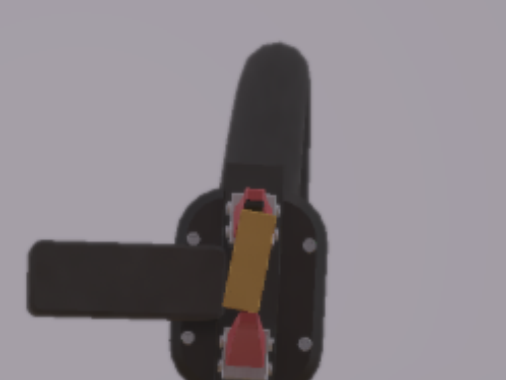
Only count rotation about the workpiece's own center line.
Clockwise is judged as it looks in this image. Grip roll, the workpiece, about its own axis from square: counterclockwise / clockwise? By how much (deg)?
8° clockwise
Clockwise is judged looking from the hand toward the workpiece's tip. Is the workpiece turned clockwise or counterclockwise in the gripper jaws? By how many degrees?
8° counterclockwise
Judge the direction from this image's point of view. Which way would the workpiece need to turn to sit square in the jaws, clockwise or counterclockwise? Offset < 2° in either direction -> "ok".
Counterclockwise
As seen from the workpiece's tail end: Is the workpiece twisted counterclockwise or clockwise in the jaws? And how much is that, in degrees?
8° counterclockwise
